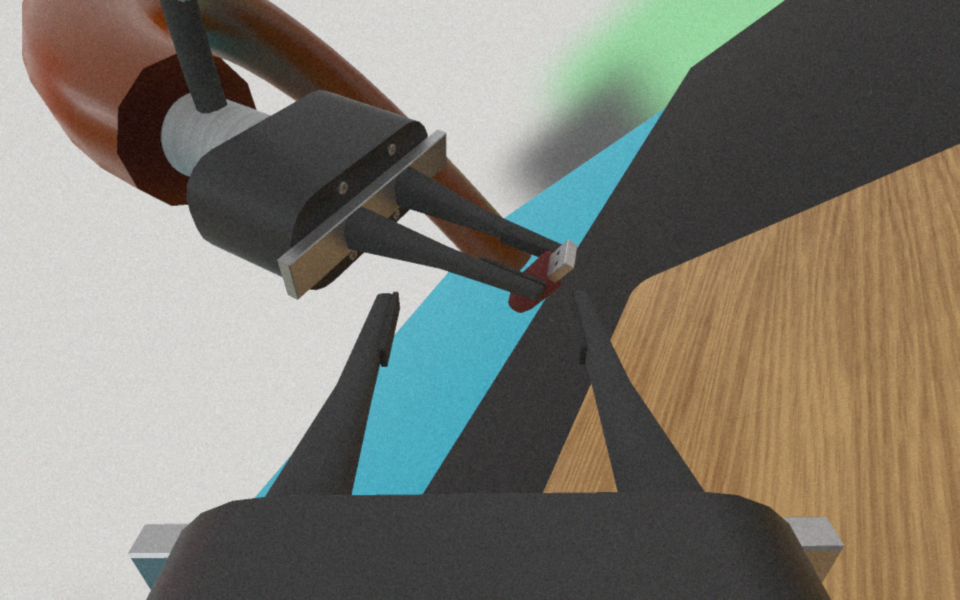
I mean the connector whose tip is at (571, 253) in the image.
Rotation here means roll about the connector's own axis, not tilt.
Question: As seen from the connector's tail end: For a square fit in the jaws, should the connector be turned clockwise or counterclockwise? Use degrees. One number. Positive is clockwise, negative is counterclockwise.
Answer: -18
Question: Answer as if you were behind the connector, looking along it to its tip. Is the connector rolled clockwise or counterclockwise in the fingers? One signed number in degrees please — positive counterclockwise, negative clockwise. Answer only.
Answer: -18
